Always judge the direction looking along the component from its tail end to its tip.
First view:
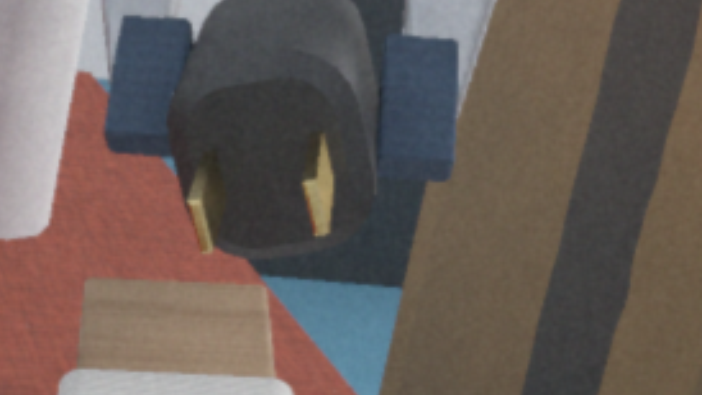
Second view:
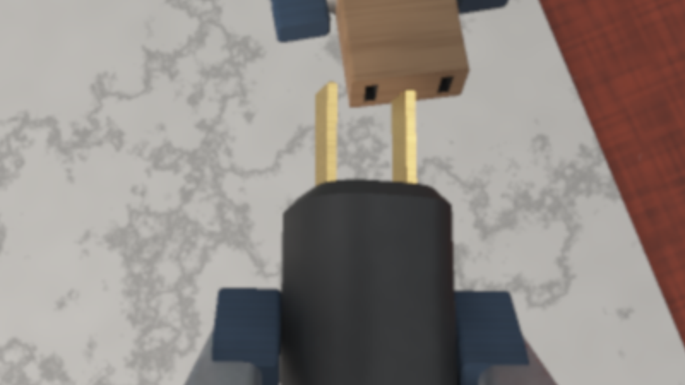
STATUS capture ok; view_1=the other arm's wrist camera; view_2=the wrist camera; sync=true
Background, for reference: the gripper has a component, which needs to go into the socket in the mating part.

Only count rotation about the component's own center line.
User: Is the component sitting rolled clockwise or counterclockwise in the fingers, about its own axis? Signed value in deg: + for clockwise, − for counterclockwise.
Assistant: 16

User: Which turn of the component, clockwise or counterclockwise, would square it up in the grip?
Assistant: Counterclockwise
